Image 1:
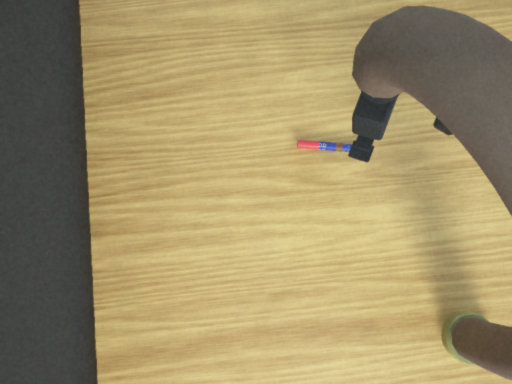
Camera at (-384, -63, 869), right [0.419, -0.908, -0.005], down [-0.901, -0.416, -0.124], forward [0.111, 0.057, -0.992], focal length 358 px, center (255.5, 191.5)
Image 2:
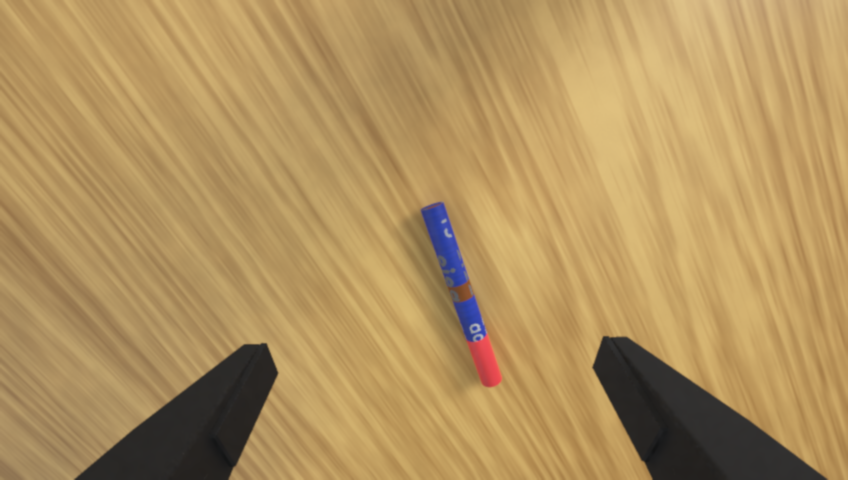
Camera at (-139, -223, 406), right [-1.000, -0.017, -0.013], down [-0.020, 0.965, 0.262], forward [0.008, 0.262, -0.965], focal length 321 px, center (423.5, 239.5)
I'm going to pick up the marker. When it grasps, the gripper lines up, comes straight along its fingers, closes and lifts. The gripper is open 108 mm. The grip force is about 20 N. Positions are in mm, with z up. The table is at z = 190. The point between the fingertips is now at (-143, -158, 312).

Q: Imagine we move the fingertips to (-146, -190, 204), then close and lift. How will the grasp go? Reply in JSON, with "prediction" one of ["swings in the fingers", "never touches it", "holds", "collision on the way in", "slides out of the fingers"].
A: {"prediction": "slides out of the fingers"}
